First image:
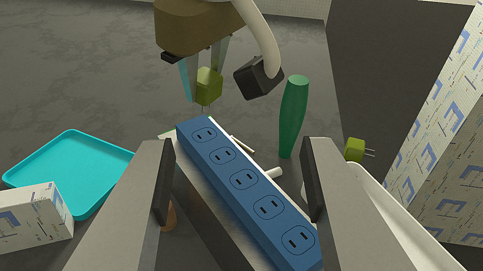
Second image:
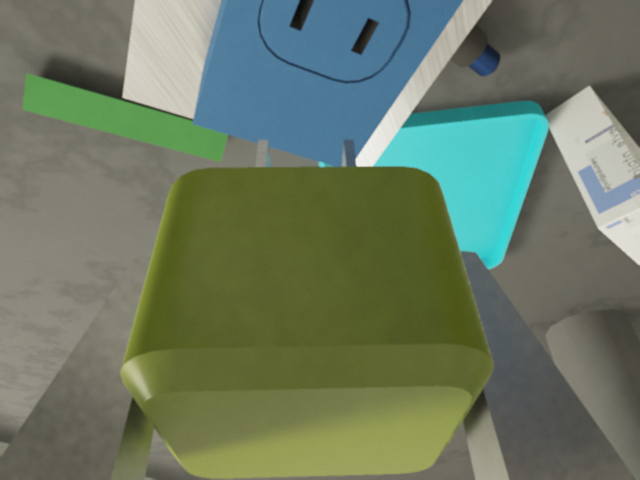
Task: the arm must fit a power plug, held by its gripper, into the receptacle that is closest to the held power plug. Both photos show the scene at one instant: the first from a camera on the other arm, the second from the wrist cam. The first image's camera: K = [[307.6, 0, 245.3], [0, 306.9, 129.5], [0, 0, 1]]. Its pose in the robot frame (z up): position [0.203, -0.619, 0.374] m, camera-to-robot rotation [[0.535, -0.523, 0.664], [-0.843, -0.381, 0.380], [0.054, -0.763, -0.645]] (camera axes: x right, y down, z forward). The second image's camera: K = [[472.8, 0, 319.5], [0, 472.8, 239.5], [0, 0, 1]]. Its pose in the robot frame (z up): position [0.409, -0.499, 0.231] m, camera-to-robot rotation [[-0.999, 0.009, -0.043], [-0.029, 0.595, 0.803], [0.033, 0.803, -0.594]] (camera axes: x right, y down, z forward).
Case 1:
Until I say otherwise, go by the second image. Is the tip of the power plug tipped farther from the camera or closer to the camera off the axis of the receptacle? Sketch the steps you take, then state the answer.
If it were straight, the power plug would be seen about 43° from end-on
It's seen about 38° from end-on
Its tail end leans 43 - 38 = 5° closer to the camera, so its tip points farther from the camera
Final answer: Farther

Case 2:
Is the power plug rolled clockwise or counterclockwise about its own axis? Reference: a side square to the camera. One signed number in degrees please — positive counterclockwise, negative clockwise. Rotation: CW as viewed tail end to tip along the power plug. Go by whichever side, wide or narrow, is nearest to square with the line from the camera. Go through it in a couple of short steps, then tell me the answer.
Across its tip, its midline runs from (260, 155) to (352, 154)
Square to the camera, that would run from (260, 155) to (352, 154)
So it's rolled about 0°
Final answer: 0

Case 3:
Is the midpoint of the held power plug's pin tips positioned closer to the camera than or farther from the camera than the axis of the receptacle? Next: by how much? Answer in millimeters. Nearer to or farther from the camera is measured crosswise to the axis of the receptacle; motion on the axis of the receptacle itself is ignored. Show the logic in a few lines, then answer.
The second image: tip at (306, 155), receptacle at (334, 24)
The first image: tip at (203, 109), receptacle at (204, 134)
Let g be the gap along the axis, d the offset away from the second image's camera, and s the offset to the right in the second image
s ≈ -6.0 mm
In the second image it looks 17.7 mm out along the axis: 0.49 g + 0.87 d + 0.06 s = 17.7
In the first image it looks 27.1 mm out along the axis: 0.75 g + 0.38 d - 0.54 s = 27.1
Solving: g = 29.8 mm, d = 4.0 mm
Final answer: Farther, 4.0 mm

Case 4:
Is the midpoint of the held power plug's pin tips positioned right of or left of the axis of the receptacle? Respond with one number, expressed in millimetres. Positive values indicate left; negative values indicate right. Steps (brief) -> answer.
Tip at (306, 155), receptacle at (334, 24)
Gap along the axis ≈ 29.6 mm
Pushed straight in, it lands at (303, 47)
Its miss has a component of 31.8 px left
Scale that way ≈ 5.33 px/mm
Offset = 31.8 / 5.33 = 6.0 mm
Final answer: 6.0

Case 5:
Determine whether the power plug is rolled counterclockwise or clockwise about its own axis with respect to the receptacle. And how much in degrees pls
Counterclockwise, 23°

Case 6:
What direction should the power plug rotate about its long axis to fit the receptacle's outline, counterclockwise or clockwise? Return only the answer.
Clockwise
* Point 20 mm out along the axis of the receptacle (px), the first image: (203, 120)
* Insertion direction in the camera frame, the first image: [-0.05, 0.76, 0.64]
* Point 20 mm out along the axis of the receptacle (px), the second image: (340, 91)
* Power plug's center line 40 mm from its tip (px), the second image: (309, 411)
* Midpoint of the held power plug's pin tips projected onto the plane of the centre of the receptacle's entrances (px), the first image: (204, 130)

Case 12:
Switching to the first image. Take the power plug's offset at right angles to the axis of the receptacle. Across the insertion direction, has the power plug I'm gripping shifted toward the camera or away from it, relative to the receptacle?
It has shifted away from the camera.

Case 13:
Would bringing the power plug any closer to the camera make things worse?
No
